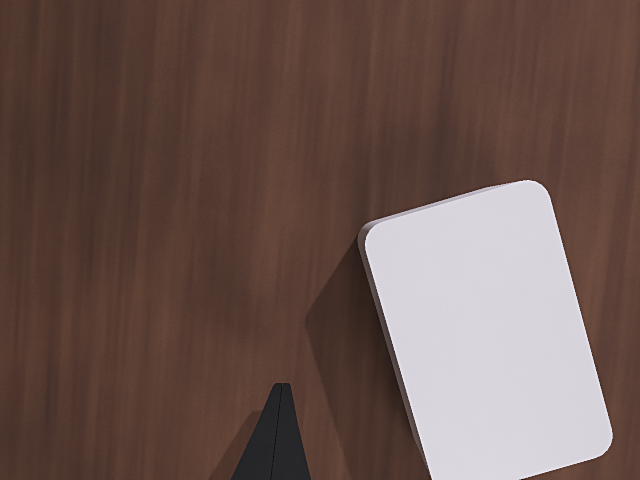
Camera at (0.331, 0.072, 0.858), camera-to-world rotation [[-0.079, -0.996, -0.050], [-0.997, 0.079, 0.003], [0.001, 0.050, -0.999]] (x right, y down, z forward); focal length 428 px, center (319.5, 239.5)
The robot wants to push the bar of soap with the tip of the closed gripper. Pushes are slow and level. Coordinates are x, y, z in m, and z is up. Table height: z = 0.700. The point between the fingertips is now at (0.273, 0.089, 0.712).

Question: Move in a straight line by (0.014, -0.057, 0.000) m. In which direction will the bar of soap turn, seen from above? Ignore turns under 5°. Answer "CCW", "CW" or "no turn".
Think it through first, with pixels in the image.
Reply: The push goes from (282, 387) to (443, 335).
In the image, it goes mostly right.
The center of mass is at (474, 330).
The push's line passes through the center of mass.
Pushing right, through the center of mass, slides it with almost no turn.
Answer: no turn
